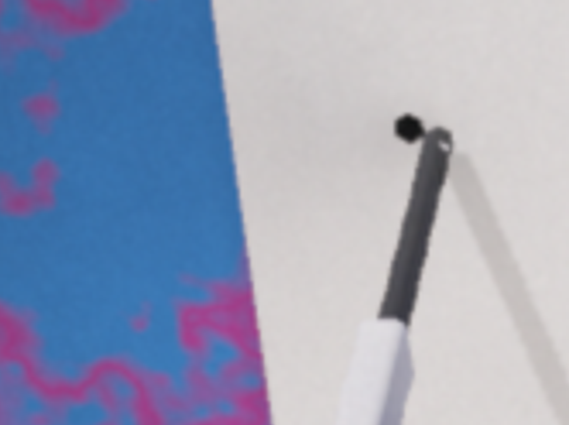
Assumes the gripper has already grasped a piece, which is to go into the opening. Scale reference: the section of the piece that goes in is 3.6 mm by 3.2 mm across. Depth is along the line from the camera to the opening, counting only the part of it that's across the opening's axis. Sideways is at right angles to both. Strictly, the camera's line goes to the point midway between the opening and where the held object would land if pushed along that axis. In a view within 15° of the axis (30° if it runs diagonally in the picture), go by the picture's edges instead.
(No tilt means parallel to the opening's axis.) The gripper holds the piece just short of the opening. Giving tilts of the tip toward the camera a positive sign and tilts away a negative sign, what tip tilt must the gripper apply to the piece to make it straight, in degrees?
-13°
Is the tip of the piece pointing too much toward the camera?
Yes
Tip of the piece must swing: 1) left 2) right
2
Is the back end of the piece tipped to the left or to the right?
right
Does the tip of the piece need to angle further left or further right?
Further right
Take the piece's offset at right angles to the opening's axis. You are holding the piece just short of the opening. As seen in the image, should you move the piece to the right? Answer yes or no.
No
